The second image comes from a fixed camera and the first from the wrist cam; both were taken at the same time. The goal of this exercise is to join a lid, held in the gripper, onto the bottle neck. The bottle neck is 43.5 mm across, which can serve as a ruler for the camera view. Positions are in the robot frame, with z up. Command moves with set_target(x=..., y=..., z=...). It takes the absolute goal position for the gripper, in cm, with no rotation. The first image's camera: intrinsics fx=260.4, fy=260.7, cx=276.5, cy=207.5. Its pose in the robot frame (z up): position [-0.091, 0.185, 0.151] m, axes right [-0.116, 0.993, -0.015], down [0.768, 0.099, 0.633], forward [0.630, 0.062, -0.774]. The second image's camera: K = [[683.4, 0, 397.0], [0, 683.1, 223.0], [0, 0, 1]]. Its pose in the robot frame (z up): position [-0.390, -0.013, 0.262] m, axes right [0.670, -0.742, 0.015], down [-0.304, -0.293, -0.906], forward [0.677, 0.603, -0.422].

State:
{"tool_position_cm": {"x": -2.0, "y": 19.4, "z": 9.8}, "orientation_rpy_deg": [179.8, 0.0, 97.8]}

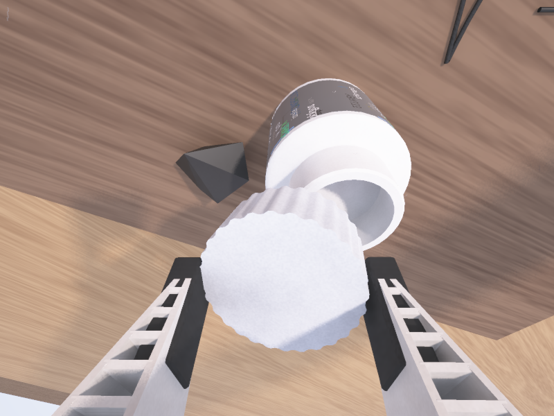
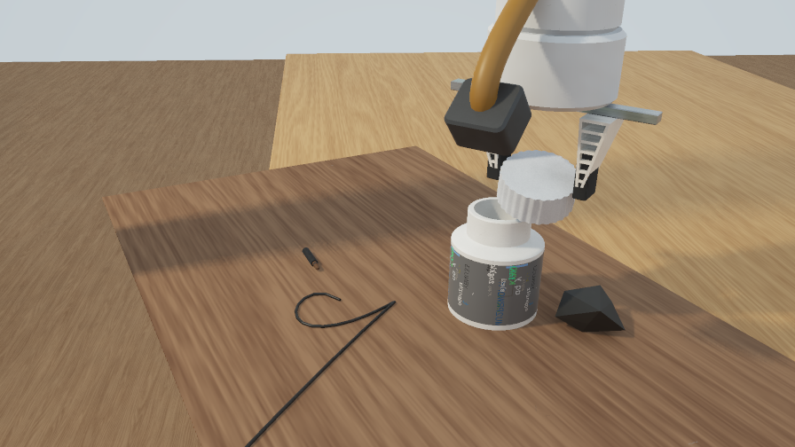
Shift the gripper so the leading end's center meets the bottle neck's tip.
set_target(x=-2.9, y=21.5, z=8.7)
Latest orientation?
[179.8, 0.0, 97.8]
